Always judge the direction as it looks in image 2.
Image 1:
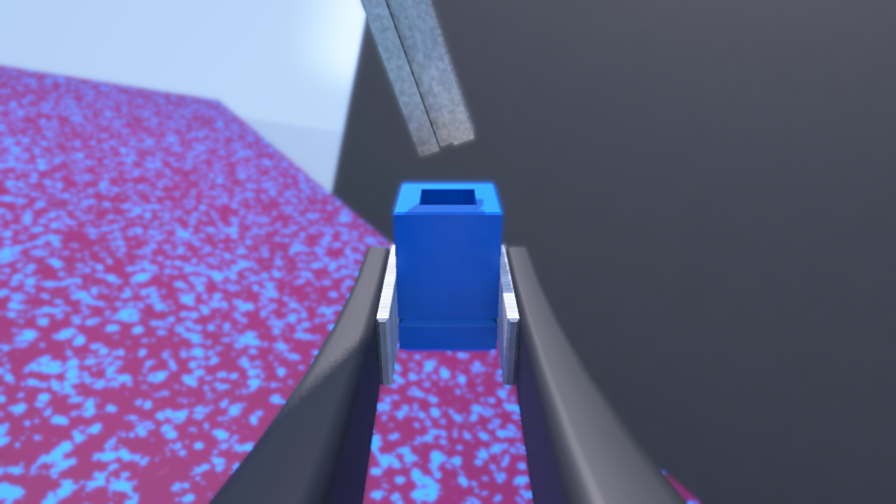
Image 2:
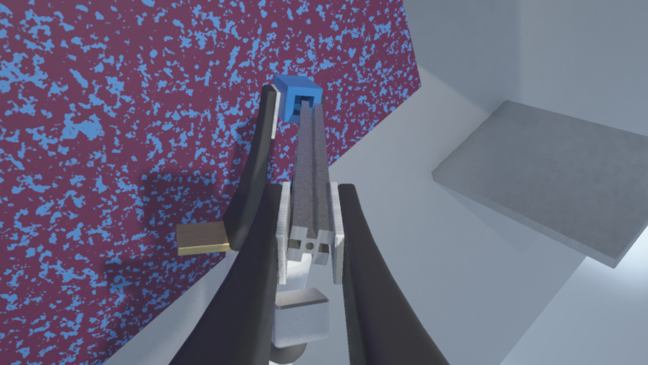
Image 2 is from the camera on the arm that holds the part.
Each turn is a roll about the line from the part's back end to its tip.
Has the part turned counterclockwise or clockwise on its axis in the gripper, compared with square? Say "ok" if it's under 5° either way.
Clockwise

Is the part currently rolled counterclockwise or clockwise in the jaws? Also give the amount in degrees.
Clockwise, 10°
